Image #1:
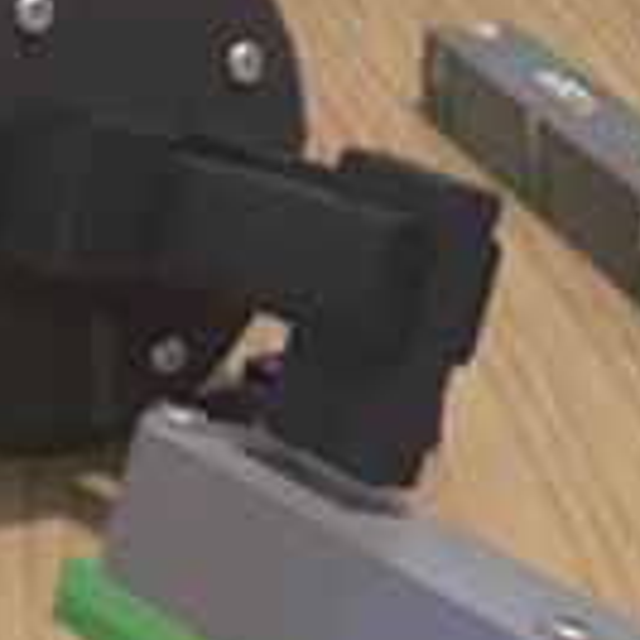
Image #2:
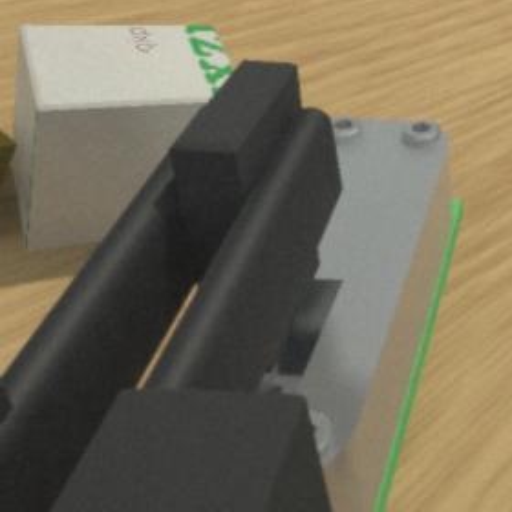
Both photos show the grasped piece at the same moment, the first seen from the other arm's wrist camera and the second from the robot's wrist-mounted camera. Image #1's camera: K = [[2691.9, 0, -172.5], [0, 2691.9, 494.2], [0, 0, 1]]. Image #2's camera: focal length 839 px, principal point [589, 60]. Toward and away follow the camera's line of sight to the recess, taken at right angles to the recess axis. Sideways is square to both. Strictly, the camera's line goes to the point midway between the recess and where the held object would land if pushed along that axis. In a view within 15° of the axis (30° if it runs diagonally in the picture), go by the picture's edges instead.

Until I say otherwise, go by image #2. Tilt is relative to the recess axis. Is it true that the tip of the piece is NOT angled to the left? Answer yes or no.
no
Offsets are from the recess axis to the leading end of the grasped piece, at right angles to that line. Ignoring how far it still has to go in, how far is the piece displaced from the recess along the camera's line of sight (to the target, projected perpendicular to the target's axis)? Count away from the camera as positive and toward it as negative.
+1 mm
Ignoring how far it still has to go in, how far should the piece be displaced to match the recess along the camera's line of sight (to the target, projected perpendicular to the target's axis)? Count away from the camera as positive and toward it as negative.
-1 mm
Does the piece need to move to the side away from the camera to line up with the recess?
No
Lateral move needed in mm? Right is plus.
1 mm
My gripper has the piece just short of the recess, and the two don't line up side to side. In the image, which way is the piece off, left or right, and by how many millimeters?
Left, 1 mm
